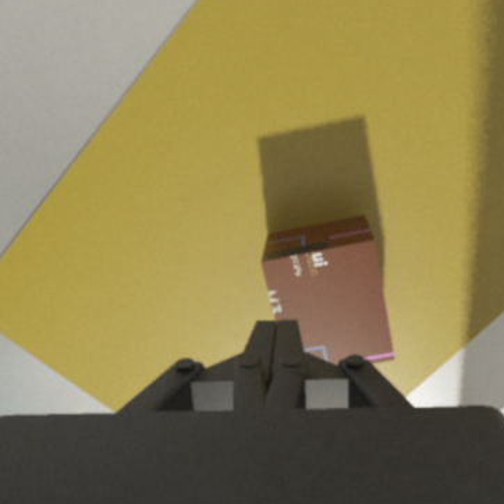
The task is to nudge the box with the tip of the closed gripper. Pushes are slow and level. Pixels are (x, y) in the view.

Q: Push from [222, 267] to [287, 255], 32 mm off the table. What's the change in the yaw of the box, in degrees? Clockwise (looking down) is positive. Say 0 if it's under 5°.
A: 29
